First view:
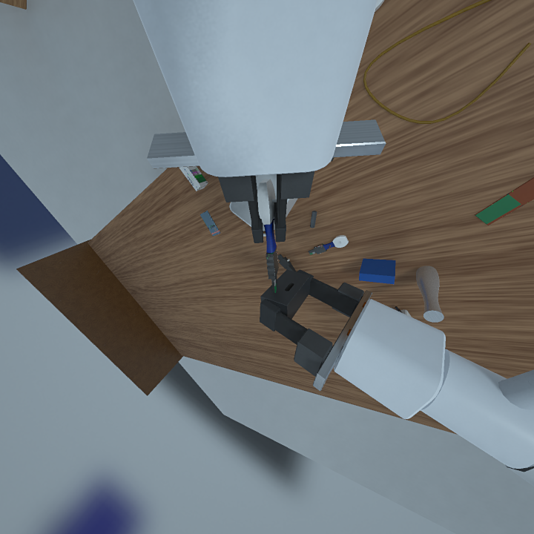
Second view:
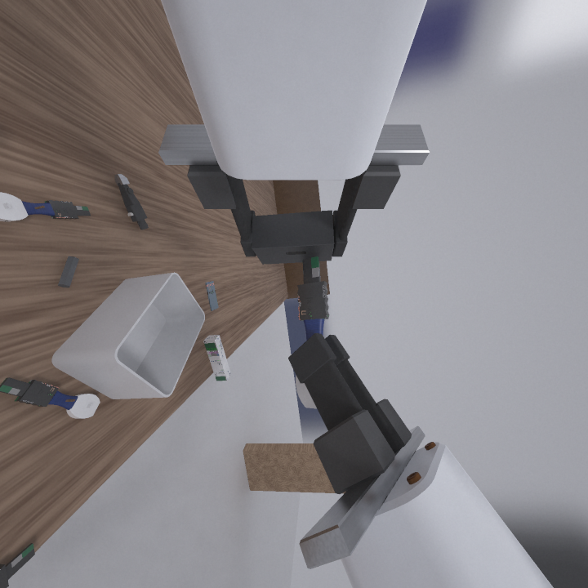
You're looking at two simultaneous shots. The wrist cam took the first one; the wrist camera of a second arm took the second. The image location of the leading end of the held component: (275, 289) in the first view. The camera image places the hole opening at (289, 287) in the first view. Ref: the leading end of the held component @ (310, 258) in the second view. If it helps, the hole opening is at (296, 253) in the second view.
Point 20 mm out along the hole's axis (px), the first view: (288, 267)
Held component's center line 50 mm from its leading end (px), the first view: (270, 236)
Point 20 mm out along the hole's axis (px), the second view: (296, 284)
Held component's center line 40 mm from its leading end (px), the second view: (313, 320)
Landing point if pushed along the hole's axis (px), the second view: (310, 258)
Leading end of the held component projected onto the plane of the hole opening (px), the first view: (275, 289)

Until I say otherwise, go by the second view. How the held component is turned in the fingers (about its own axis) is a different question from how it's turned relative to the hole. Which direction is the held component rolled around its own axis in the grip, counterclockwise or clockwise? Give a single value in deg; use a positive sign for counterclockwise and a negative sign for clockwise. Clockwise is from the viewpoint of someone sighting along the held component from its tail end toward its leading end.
-12

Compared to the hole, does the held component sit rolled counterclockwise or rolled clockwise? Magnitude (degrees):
Counterclockwise, 21°

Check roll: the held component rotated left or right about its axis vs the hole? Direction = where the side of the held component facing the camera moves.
Left

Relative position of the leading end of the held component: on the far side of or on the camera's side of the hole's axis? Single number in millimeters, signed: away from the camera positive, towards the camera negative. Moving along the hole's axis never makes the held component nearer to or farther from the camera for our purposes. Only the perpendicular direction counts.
9.0

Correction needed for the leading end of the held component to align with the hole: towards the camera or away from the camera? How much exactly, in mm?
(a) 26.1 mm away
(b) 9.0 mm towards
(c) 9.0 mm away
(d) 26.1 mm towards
b

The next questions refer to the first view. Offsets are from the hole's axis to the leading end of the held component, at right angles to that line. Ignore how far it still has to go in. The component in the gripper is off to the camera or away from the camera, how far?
To the camera, 2.7 mm.

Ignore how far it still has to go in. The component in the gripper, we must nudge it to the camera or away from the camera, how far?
Away from the camera, 2.7 mm.
